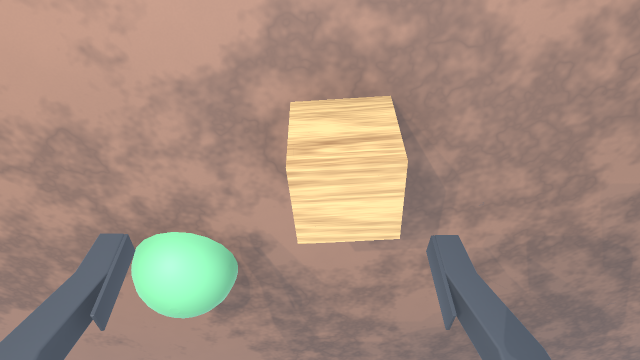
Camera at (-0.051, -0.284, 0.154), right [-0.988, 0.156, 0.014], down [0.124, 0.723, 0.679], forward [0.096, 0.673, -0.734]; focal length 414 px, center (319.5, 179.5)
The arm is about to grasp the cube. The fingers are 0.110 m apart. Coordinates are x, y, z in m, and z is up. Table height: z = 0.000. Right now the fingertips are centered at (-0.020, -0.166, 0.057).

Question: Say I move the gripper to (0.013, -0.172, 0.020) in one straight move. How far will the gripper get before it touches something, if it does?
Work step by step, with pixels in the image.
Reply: Path of the gripper's tip: (281, 242) to (209, 175)
Height above the table: 0.057 m to 0.020 m
After 0.019 m, a finger hits the cube at (393, 207).
Answer: About 0.019 m
